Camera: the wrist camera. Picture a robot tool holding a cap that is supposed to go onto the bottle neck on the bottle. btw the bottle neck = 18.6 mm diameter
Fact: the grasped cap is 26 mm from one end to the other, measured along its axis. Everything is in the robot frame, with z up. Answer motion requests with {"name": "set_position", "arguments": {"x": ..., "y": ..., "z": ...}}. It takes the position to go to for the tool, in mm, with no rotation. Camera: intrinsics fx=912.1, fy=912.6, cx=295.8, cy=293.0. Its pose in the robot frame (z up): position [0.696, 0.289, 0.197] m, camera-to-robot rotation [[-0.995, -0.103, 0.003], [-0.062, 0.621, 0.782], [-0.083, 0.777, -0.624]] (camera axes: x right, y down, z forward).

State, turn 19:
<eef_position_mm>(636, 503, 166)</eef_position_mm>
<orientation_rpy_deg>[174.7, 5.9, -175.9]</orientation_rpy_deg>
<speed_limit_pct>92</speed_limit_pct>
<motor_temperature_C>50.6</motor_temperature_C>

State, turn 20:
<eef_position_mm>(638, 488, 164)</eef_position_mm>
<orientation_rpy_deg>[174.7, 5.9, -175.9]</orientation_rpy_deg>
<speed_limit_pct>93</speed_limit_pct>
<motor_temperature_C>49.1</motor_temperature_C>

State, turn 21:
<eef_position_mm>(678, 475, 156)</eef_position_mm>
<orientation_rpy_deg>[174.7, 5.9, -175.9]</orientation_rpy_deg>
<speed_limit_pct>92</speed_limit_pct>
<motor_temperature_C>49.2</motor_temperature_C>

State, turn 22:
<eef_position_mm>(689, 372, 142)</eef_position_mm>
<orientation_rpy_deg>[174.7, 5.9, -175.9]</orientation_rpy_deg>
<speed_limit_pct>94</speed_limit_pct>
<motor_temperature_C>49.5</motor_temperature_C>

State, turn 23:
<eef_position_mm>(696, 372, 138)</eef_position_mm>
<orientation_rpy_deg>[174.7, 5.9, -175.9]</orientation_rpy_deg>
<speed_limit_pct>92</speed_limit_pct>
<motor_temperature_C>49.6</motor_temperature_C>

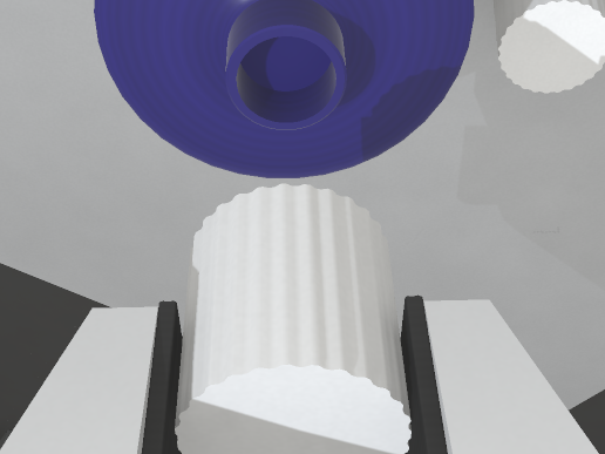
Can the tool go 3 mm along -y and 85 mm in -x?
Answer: {"name": "set_position", "arguments": {"x": 611, "y": 369, "z": 138}}

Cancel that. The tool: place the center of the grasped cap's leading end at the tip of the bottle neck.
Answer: {"name": "set_position", "arguments": {"x": 700, "y": 376, "z": 99}}
